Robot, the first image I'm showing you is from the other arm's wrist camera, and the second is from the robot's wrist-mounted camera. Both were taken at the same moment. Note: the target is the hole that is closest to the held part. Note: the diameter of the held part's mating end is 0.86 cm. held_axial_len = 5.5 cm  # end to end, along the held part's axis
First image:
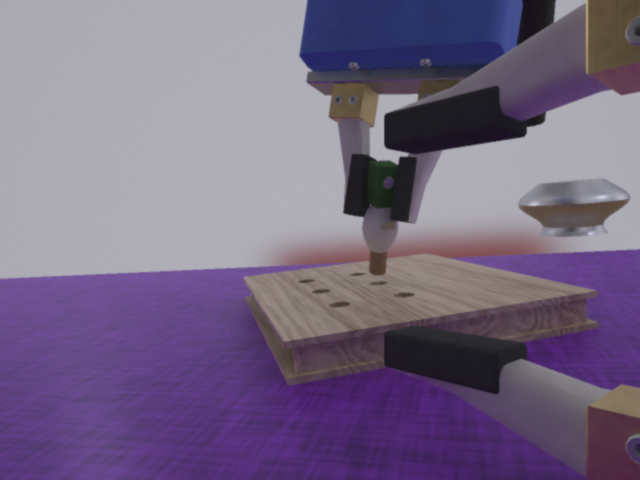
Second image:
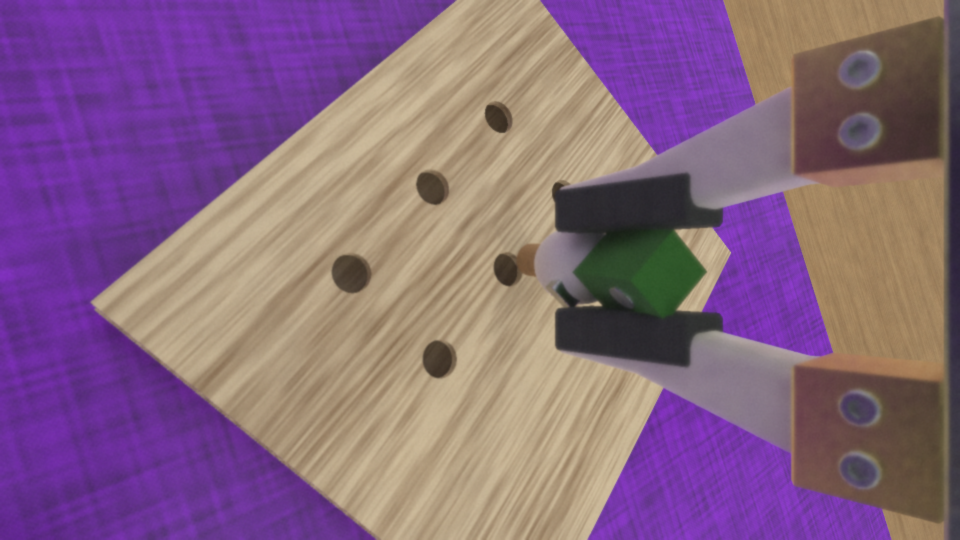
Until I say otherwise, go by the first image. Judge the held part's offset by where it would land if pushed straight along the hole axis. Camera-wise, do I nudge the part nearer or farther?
nearer
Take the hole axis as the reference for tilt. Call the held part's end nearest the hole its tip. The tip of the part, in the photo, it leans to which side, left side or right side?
left
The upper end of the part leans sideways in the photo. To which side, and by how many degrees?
Right, 7°
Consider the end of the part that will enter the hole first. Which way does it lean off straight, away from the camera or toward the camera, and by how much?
Away from the camera, 16°
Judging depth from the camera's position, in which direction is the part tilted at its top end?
Toward the camera's position
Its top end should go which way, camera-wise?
Away from the camera.
